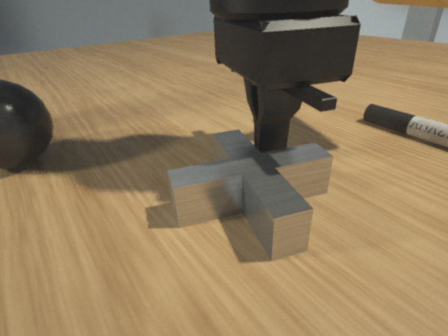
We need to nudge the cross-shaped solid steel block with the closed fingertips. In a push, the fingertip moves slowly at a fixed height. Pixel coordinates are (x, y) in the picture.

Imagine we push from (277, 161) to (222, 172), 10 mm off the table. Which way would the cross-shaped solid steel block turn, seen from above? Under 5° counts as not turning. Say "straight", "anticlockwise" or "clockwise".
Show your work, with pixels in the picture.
In the picture, it goes mostly left.
The center of mass is at (252, 182). Projected to the push's height, it's at (251, 187).
The push's line passes above the center of mass.
Pushing left, above the center of mass, turns it counterclockwise.
Answer: anticlockwise
